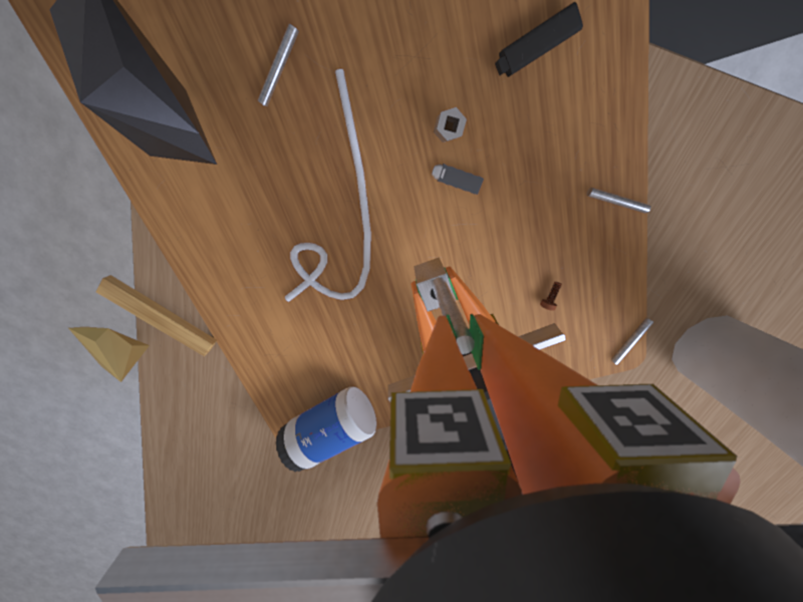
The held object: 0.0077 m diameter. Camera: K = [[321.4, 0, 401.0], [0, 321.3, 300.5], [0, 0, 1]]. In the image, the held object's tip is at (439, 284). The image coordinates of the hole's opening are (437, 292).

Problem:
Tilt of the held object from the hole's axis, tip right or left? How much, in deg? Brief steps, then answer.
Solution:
Tip at (439, 284)
50 mm back along its center line: (459, 334)
If it were straight, that would be at (455, 330)
The difference has a component of 2.6 px right
At about 2.68 px/mm, that's 2.6 / 2.68 = 1.0 mm
Its tail end leans asin(1.0 / 50) = 1° that way, so its tip points left
Final answer: left, 1°

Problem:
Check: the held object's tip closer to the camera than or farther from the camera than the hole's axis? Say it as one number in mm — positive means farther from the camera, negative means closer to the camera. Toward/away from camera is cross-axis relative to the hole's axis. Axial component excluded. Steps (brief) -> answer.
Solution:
Tip at (439, 284), hole at (437, 292)
Gap along the axis ≈ 1.9 mm
Pushed straight in, it lands at (438, 283)
Its miss has a component of 8.9 px closer to the camera
Scale that way ≈ 1.76 px/mm
Offset = 8.9 / 1.76 = 5.1 mm
Final answer: -5.1

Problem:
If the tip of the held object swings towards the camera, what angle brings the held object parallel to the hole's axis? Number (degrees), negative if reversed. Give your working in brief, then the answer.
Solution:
If it were straight, the held object would be seen about 22° from end-on
It's seen about 24° from end-on
Its tail end leans 24 - 22 = 2° farther from the camera, so its tip points closer to the camera
Final answer: -2
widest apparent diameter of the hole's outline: 15 px
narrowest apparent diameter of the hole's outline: 14 px
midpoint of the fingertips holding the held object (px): (458, 329)
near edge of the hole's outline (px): (435, 286)
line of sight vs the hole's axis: 23°
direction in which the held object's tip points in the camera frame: [-0.05, -0.43, 0.90]
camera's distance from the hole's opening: 17.1 cm
